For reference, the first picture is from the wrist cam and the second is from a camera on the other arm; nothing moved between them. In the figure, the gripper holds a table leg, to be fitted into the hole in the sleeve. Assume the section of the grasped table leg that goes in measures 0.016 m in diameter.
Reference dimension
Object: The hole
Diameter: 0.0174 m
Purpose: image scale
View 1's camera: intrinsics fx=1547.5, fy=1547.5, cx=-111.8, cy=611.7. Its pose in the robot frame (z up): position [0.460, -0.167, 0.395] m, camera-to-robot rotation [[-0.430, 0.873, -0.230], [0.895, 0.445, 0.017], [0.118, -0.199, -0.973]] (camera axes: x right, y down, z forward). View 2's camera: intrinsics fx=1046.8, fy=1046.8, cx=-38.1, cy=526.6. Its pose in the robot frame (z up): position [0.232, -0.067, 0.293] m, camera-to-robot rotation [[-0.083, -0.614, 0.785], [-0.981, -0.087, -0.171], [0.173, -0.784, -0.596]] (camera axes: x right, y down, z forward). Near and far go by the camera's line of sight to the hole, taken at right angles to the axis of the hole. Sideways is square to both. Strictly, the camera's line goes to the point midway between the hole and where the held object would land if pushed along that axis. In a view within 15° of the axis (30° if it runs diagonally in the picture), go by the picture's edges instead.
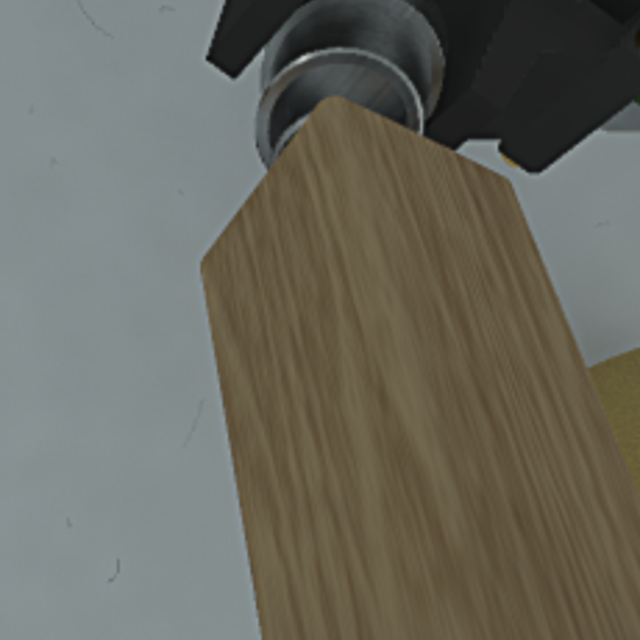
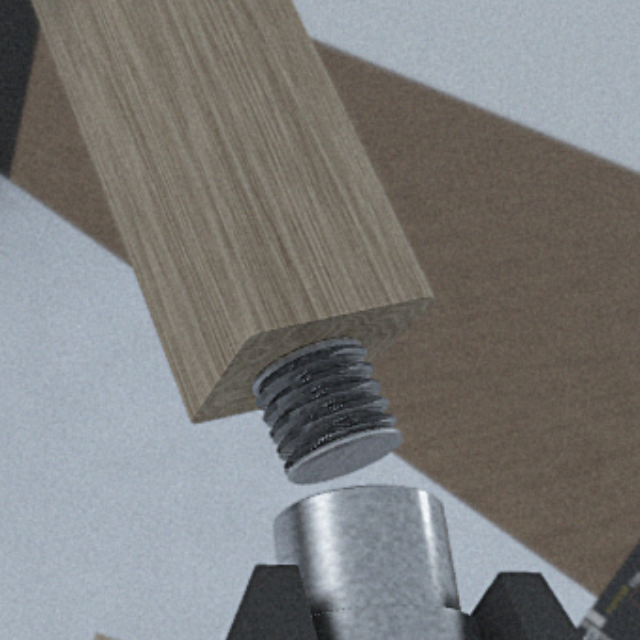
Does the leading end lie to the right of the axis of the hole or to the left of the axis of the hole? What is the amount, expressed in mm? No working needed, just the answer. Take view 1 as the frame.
0.3 mm right
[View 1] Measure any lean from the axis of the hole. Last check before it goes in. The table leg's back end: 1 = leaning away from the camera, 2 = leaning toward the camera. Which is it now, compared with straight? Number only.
1
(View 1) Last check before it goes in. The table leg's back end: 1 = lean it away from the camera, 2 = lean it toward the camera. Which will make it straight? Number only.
2
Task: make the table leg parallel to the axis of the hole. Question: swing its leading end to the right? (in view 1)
Yes
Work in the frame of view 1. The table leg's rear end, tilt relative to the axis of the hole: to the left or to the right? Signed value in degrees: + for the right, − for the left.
+16.3
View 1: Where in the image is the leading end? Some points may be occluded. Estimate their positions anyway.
[332, 158]
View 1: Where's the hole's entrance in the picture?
[336, 129]
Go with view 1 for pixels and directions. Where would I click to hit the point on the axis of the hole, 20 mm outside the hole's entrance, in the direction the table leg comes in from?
[318, 203]
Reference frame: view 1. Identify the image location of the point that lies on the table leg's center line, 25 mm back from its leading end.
[366, 280]
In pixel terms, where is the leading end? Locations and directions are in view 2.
[345, 461]
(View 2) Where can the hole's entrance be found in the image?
[355, 516]
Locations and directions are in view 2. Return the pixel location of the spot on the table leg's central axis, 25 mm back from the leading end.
[278, 301]
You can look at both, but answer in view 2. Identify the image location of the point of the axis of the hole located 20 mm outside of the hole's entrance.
[337, 381]
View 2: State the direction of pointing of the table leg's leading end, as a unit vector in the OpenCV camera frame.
[0.27, 0.91, -0.30]
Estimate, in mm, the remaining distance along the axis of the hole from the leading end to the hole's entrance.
7.9 mm
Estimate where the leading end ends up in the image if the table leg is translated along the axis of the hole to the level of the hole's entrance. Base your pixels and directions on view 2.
[353, 516]
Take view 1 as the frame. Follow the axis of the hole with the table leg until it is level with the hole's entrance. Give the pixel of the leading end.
[339, 131]
